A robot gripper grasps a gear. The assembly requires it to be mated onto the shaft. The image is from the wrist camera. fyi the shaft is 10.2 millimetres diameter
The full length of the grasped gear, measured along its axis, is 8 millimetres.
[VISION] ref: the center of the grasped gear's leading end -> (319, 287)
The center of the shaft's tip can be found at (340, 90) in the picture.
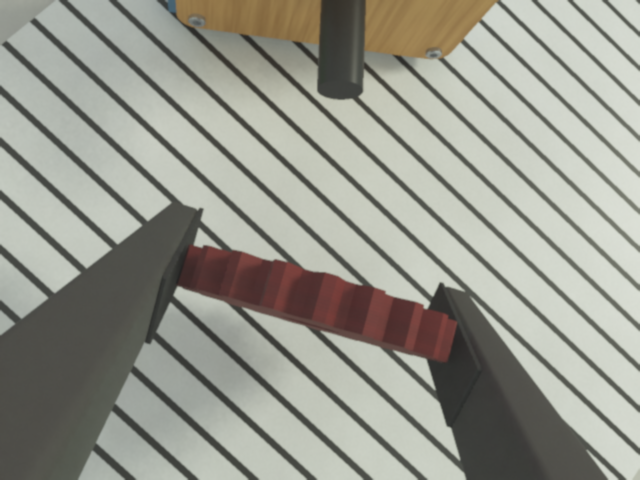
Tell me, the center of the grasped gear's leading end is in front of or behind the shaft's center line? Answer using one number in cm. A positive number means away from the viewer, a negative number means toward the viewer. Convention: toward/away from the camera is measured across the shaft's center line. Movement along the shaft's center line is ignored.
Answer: 0.15
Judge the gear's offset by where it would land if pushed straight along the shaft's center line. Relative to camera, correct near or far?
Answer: Near
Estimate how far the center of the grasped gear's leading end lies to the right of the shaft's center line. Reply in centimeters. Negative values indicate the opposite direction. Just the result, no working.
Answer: -0.26
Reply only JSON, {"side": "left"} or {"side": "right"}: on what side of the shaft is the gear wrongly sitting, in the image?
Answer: {"side": "left"}
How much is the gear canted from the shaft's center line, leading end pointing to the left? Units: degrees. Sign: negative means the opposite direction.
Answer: -13
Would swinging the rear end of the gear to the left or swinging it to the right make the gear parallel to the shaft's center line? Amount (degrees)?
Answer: right, 13°
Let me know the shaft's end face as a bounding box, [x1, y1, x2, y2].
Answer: [316, 80, 363, 99]
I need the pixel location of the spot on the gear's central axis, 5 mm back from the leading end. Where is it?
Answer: (313, 310)
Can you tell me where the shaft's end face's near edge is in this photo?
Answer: (340, 80)
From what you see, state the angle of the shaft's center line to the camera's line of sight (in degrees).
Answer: 66°
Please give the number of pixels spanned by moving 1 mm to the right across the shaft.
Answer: 4.6
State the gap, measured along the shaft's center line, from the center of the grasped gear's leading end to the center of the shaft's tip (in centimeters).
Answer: 4.31 cm
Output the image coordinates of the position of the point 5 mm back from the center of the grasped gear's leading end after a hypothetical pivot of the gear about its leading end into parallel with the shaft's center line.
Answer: (318, 311)
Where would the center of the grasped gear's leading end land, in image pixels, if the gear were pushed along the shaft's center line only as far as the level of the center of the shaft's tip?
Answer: (328, 92)
